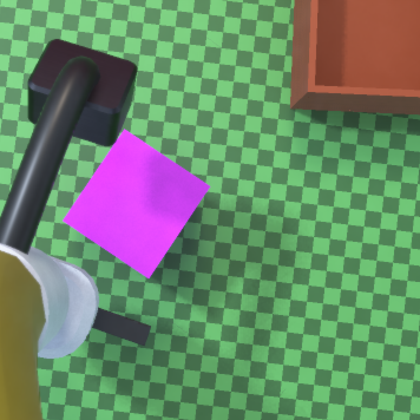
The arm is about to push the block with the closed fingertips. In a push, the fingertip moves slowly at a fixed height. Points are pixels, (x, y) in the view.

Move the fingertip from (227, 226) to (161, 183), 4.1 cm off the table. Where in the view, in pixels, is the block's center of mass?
(136, 207)

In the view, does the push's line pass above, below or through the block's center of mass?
Above it

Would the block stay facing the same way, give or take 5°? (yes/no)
no
